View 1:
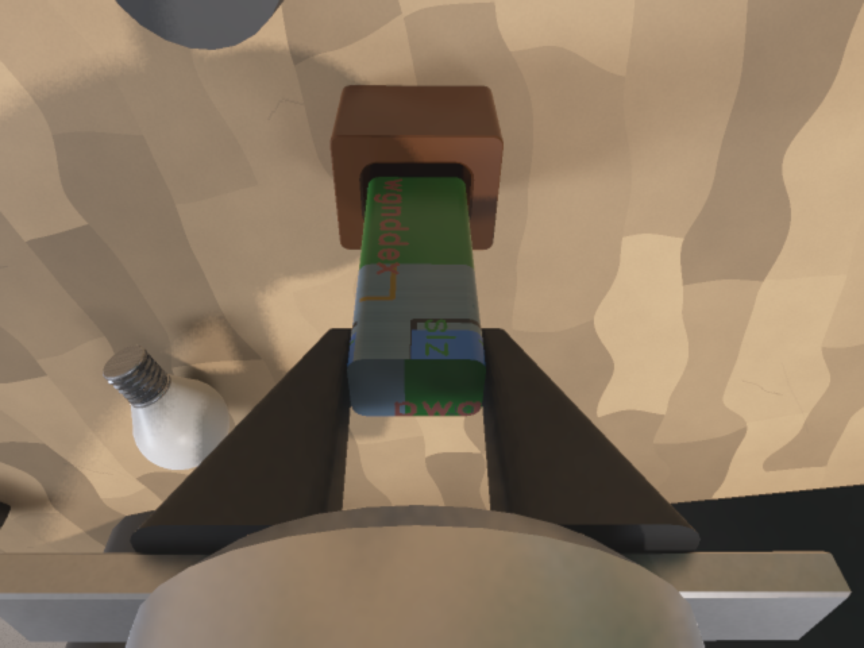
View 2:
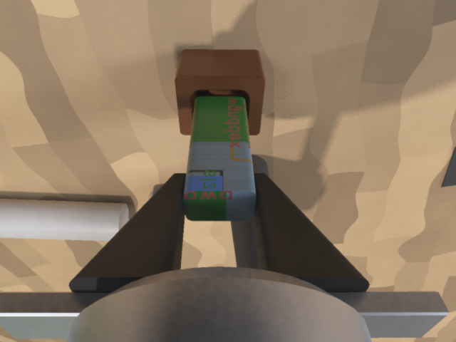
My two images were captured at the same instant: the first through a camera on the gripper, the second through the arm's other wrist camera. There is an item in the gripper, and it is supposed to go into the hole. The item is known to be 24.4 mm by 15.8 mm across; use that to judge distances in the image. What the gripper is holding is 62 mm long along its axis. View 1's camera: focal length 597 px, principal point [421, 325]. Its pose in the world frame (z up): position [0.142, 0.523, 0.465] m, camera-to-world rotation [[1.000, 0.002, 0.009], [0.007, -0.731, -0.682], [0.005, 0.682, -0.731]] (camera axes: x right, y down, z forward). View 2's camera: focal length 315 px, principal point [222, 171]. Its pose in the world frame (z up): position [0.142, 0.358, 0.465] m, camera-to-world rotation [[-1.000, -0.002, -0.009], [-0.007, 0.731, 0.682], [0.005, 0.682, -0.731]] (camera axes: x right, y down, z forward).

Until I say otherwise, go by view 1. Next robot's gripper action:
It's lined up and straight, so push it straight in.
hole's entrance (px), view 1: [416, 197]
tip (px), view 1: [416, 204]
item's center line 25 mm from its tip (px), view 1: [416, 264]
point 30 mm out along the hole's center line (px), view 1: [416, 268]
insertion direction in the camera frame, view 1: [-0.01, -0.68, 0.73]
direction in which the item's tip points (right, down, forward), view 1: [-0.01, -0.69, 0.73]
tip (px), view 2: [220, 111]
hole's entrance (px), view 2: [220, 108]
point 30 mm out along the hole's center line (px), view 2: [220, 145]
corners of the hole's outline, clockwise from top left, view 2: [190, 90], [249, 90], [246, 124], [193, 124]
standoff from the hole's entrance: 3.0 mm
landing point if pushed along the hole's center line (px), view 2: [220, 107]
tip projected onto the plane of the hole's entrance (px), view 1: [416, 198]
